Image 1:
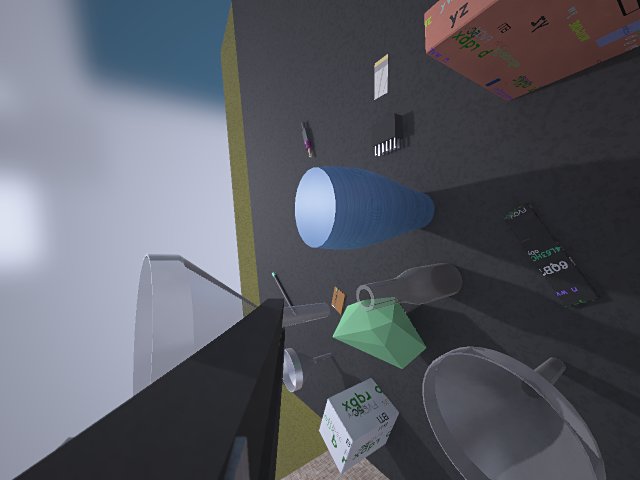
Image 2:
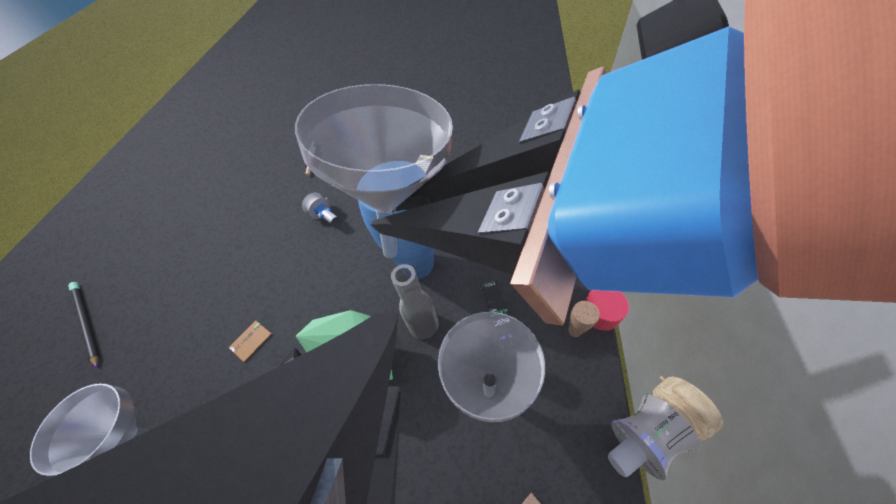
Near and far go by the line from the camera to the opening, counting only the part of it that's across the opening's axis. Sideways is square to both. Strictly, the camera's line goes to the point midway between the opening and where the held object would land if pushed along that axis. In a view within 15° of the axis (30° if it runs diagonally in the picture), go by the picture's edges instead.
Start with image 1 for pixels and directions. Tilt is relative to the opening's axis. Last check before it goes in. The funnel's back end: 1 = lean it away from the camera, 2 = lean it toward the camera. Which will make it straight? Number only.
1

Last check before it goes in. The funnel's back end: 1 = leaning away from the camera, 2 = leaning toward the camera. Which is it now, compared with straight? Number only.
2

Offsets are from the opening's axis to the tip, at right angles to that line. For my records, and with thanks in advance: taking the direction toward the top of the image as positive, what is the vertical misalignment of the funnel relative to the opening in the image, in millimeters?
-1 mm

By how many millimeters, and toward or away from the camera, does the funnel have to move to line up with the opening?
2 mm toward the camera.

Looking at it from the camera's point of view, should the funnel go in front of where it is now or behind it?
front

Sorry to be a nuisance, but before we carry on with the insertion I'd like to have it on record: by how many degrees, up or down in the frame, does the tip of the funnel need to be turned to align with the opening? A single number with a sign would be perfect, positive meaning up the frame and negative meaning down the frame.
+2.8°

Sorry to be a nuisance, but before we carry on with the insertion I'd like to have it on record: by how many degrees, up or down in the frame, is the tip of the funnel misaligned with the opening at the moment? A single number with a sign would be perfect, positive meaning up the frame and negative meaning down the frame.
-2.8°

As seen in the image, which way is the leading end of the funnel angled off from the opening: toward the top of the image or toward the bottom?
bottom
